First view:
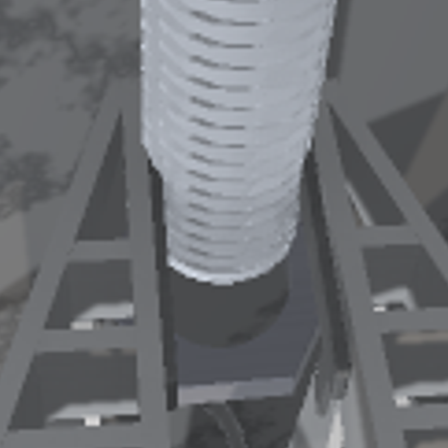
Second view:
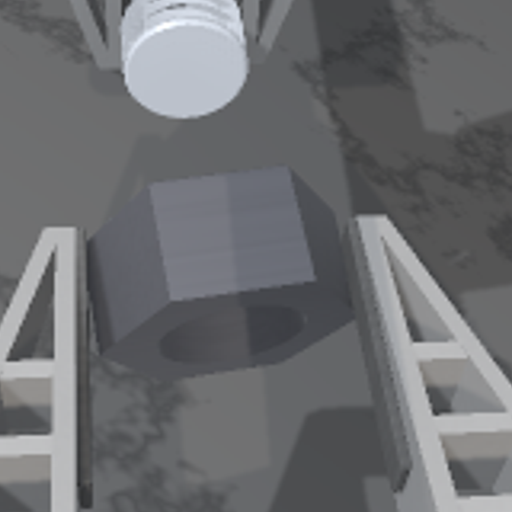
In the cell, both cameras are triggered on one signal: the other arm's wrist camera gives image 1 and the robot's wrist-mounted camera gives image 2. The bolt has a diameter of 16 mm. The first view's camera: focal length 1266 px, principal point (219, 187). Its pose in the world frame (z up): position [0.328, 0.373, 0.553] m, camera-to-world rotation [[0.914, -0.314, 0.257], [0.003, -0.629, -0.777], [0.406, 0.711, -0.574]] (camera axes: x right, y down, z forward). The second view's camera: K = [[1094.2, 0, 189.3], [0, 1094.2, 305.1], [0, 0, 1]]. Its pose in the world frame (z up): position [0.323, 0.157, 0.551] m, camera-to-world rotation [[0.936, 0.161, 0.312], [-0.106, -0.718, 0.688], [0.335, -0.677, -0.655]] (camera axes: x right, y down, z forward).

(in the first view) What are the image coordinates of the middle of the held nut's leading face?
(219, 276)

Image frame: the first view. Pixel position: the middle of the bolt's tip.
(220, 219)

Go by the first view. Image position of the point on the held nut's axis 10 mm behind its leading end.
(223, 294)

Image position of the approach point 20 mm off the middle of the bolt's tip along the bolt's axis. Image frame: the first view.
(213, 312)

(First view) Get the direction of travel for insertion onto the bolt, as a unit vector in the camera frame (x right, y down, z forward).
[0.04, -0.56, -0.83]

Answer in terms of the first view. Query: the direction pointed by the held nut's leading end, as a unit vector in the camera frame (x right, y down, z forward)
[-0.05, -0.29, -0.96]

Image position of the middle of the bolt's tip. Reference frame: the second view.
(186, 73)

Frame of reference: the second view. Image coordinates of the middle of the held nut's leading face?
(209, 226)

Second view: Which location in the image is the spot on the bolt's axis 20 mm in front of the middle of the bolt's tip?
(198, 189)

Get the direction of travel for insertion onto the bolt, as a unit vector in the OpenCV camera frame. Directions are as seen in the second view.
[-0.07, -0.78, 0.62]

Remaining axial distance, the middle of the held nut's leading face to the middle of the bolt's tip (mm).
20.9 mm

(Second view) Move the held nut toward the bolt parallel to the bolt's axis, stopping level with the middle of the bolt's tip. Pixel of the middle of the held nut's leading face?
(195, 104)

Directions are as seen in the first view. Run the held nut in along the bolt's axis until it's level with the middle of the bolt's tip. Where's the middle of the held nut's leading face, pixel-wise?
(228, 177)

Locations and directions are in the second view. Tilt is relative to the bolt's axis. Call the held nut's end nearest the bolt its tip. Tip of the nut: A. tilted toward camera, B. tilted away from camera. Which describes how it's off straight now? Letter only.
A

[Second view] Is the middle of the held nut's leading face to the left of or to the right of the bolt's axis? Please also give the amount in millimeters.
0.7 mm right

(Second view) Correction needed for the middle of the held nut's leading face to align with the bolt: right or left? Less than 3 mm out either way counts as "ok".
ok

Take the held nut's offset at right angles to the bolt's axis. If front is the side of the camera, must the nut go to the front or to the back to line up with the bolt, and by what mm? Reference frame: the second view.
To the front, 5.2 mm.

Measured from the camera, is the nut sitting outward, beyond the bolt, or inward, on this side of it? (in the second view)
Outward
